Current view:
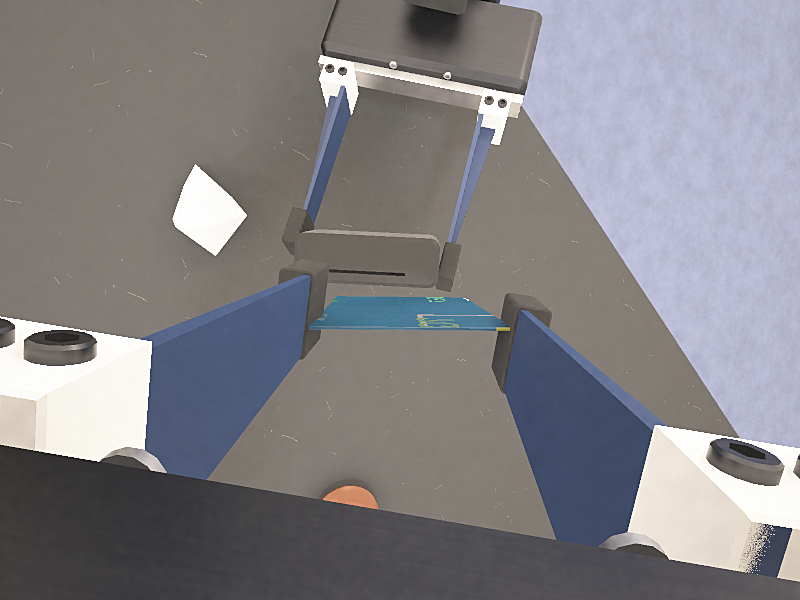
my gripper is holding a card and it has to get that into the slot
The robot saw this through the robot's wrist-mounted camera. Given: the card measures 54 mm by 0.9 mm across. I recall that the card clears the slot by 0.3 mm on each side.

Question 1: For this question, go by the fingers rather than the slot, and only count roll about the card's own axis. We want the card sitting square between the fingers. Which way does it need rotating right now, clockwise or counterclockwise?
It needs rotating clockwise, by 8°.

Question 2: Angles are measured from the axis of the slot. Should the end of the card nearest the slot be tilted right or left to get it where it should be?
right

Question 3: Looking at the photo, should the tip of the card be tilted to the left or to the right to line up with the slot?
To the right.

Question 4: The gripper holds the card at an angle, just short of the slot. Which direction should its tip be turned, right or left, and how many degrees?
Right, 5 degrees

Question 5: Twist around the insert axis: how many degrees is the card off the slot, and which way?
2°, counterclockwise

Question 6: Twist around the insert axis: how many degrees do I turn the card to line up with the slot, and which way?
2°, clockwise

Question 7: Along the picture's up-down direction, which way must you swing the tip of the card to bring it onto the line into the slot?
Upward

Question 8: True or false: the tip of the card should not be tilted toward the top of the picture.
False

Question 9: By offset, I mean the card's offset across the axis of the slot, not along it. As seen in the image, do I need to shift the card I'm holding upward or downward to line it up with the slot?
upward

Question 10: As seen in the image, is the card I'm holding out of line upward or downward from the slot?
downward

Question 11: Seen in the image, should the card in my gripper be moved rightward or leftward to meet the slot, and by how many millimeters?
Leftward, 28 mm

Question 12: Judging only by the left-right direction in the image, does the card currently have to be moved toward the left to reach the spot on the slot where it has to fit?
Yes
